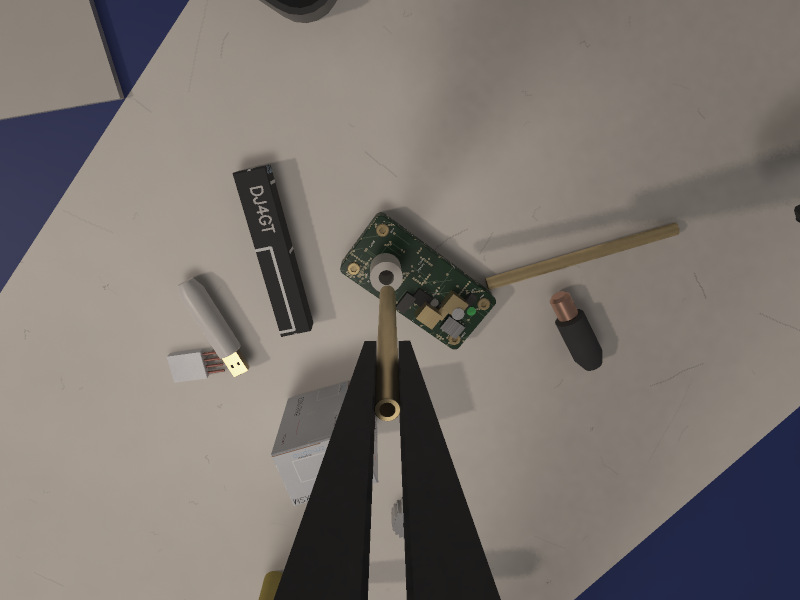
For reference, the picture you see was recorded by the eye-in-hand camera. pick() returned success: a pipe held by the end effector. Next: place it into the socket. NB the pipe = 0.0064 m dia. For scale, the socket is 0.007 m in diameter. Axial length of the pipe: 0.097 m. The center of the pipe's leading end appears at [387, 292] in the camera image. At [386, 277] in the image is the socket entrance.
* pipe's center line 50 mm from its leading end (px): [387, 337]
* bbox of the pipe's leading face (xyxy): [379, 285, 395, 299]
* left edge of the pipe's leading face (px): [379, 293]
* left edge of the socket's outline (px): [378, 278]
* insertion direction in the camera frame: [-0.05, -0.32, 0.95]
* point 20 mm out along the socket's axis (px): [387, 291]
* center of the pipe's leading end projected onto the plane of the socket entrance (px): [386, 281]

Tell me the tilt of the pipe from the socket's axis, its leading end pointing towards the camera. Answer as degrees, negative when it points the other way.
-1

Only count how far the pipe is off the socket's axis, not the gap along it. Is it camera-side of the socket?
No.

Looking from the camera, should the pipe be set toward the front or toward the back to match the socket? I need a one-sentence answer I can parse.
It should be set toward the front.
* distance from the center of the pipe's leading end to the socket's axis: 1.6 mm
